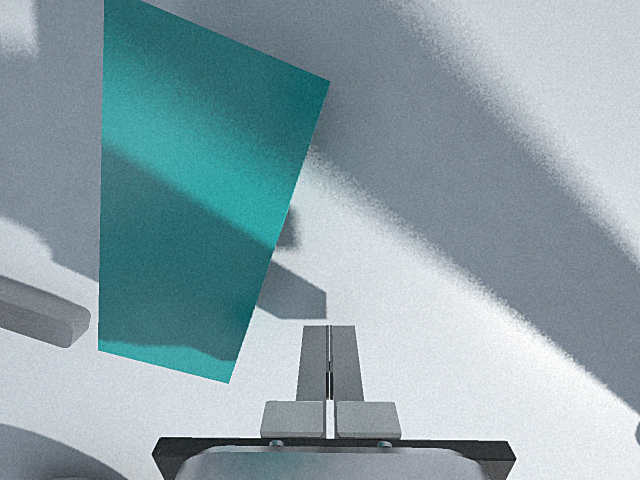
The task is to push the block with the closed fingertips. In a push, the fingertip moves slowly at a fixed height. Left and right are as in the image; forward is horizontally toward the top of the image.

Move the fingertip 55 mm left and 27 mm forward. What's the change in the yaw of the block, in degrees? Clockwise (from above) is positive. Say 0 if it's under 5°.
22

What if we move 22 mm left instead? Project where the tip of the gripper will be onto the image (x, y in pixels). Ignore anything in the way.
[287, 337]

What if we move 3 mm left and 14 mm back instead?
[323, 357]

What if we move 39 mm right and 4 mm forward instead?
[404, 333]

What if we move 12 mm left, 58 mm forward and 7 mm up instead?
[302, 247]
